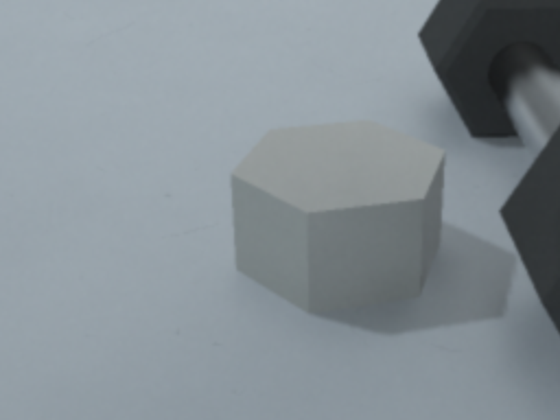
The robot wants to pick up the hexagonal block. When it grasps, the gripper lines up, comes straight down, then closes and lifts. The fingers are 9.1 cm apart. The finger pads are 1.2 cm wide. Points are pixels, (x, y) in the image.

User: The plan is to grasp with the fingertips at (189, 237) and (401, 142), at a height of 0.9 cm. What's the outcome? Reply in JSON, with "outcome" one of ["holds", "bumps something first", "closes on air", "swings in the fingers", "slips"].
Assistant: {"outcome": "slips"}
